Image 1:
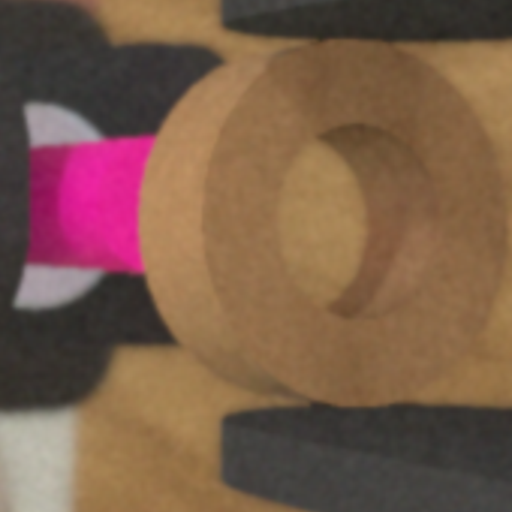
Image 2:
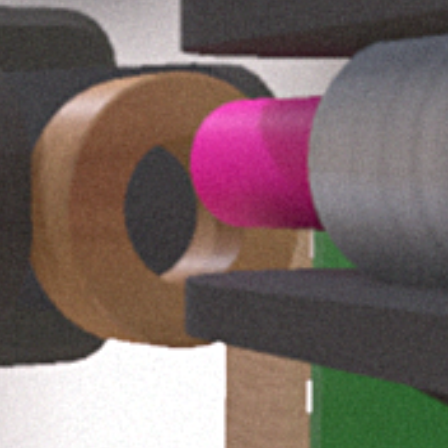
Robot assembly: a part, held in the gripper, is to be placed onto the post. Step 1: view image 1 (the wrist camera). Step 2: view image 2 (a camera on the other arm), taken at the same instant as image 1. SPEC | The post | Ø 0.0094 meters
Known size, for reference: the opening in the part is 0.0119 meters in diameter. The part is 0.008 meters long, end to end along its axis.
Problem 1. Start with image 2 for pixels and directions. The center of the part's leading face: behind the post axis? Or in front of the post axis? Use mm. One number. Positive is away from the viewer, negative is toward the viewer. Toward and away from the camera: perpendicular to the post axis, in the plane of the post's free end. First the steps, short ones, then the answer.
Image 2: leading end at (187, 210), post at (245, 163)
Image 1: leading end at (288, 224), post at (158, 204)
Let g be the gap along the axis, d the offset away from image 2's camera, and s the offset downward in image 2
s ≈ 3.6 mm
In image 2 it looks 4.7 mm out along the axis: 0.54 g - 0.84 d + 0.02 s = 4.7
In image 1 it looks 1.3 mm across the axis (down is positive): 1.0 d - 0.01 s = 1.3
Solving: g = 10.6 mm, d = 1.3 mm
So: 1.3
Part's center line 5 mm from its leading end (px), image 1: (334, 222)
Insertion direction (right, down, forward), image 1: [-0.37, 0.04, 0.93]
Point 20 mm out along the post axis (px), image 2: (118, 165)
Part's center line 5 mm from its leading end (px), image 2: (155, 210)
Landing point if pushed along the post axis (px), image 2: (260, 213)
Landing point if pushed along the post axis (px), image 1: (205, 223)
